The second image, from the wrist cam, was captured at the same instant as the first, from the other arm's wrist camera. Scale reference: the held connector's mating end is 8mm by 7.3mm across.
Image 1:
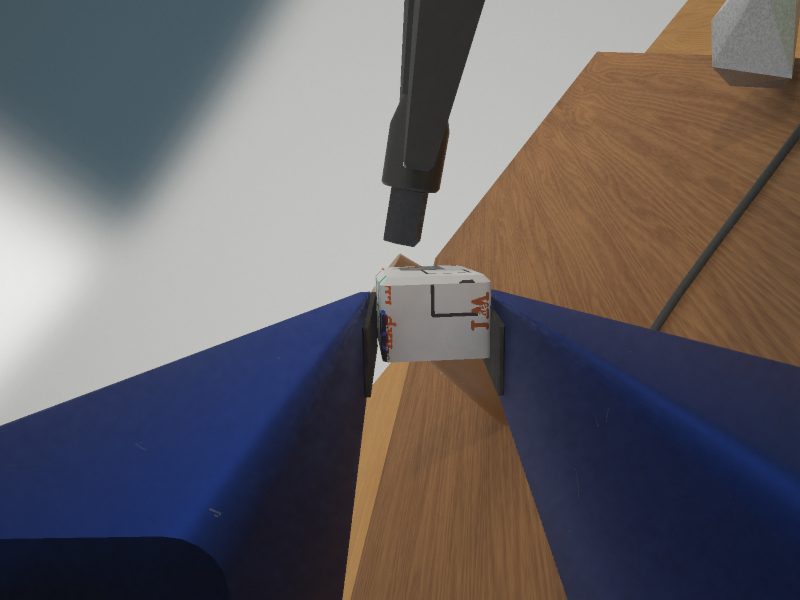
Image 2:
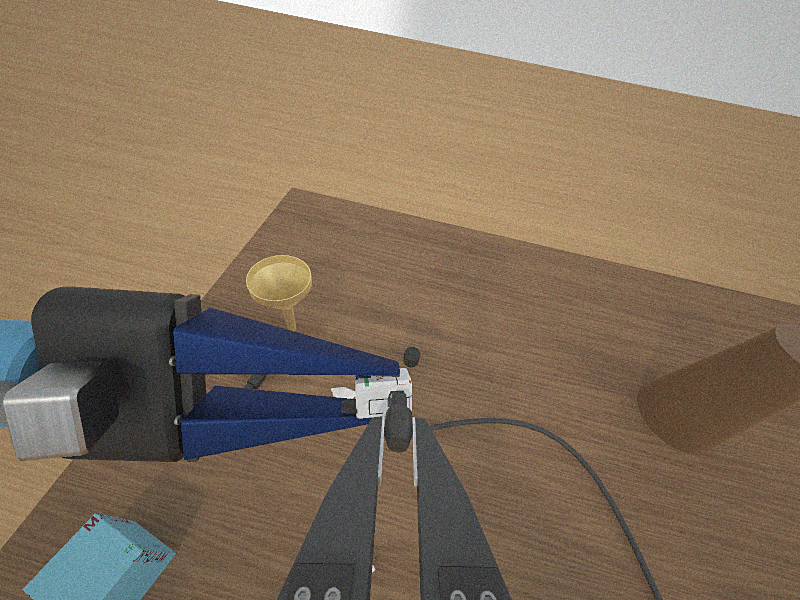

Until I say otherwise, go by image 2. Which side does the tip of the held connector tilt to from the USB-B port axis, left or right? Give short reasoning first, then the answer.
Tip at (399, 397)
30 mm back along its center line: (398, 443)
If it were straight, that would be at (409, 433)
The difference has a component of 13.6 px left
At about 2.27 px/mm, that's 13.6 / 2.27 = 6.0 mm
Its tail end leans asin(6.0 / 30) = 12° that way, so its tip points right
Answer: Right

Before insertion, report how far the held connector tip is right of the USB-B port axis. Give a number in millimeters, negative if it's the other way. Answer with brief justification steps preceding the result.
Tip at (399, 397), USB-B port at (396, 398)
Gap along the axis ≈ 6.1 mm
Pushed straight in, it lands at (397, 391)
Its miss has a component of 2.3 px right
Scale that way ≈ 1.84 px/mm
Offset = 2.3 / 1.84 = 1.2 mm
Answer: +1.2

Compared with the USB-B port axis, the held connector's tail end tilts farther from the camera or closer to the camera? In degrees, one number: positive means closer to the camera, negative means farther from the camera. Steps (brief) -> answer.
Tip at (399, 397)
30 mm back along its center line: (398, 443)
If it were straight, that would be at (409, 433)
The difference has a component of 7.4 px farther from the camera
At about 1.92 px/mm, that's 7.4 / 1.92 = 3.9 mm
Its tail end leans asin(3.9 / 30) = 7° that way, so its tip points closer to the camera
Answer: -7

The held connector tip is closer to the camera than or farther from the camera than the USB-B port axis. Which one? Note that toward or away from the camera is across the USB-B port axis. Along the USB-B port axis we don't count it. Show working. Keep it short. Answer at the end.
Image 2: tip at (399, 397), USB-B port at (396, 398)
Image 1: tip at (401, 241), USB-B port at (420, 268)
Let g be the gap along the axis, d the offset away from image 2's camera, and s the offset to the right in image 2
s ≈ 1.3 mm
In image 2 it looks -0.1 mm out along the axis: 0.53 g + 0.85 d - 0.01 s = -0.1
In image 1 it looks 6.0 mm out along the axis: 1.0 g + 0.03 d + 0.07 s = 6.0
Solving: g = 6.0 mm, d = -3.9 mm
Answer: Closer

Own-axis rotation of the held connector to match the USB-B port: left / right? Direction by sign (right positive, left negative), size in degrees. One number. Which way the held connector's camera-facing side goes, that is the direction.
-14

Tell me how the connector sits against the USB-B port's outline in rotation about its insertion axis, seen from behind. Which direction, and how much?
Clockwise, 14 degrees
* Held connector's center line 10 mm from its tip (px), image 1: (408, 197)
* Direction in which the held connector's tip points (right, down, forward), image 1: [-0.16, 0.95, 0.27]
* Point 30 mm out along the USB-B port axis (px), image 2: (406, 433)
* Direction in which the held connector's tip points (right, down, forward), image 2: [0.01, -0.41, 0.91]
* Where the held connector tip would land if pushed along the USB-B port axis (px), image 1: (402, 269)
